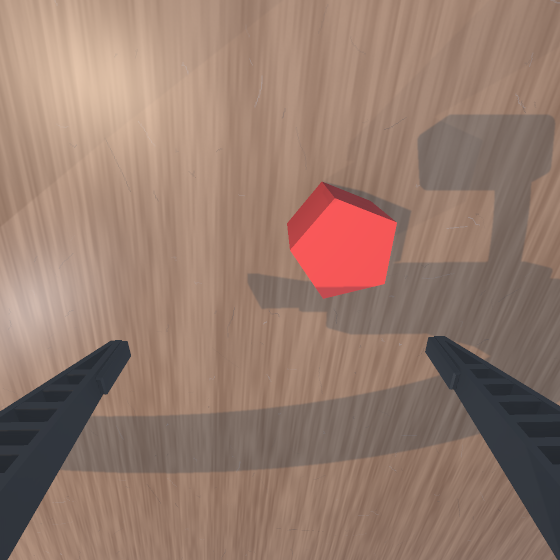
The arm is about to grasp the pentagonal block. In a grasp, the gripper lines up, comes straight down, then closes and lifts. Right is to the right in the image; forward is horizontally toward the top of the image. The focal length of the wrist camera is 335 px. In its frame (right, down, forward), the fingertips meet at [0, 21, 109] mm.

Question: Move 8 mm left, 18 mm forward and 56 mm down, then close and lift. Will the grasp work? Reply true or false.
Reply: false
